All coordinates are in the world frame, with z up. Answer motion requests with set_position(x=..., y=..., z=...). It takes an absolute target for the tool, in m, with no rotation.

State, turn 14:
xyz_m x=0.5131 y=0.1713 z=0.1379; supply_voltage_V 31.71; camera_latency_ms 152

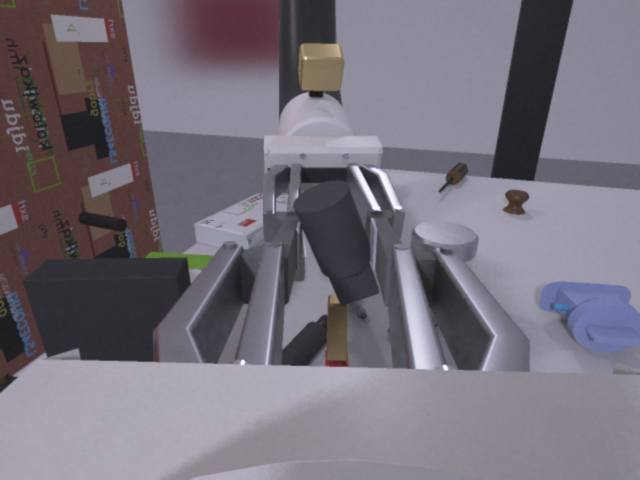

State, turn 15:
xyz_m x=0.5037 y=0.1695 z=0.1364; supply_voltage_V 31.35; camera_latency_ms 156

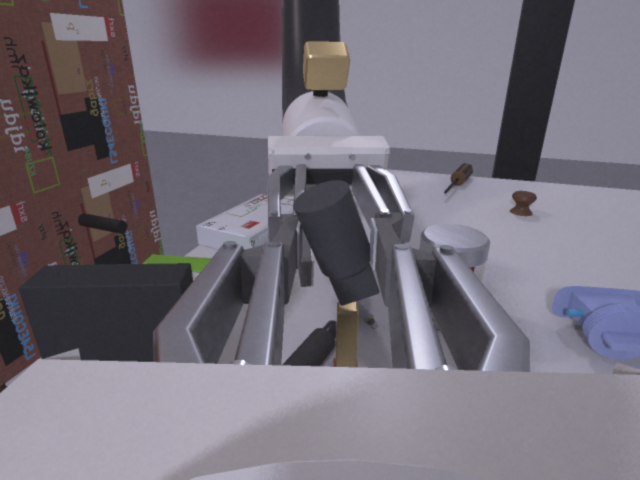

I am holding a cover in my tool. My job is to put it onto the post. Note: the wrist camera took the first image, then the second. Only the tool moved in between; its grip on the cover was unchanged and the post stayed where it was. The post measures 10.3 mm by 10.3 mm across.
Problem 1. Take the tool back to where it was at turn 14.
set_position(x=0.5131, y=0.1713, z=0.1379)
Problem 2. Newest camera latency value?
156 ms
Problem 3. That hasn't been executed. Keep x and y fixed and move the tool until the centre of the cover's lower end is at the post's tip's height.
set_position(x=0.5037, y=0.1695, z=0.1269)
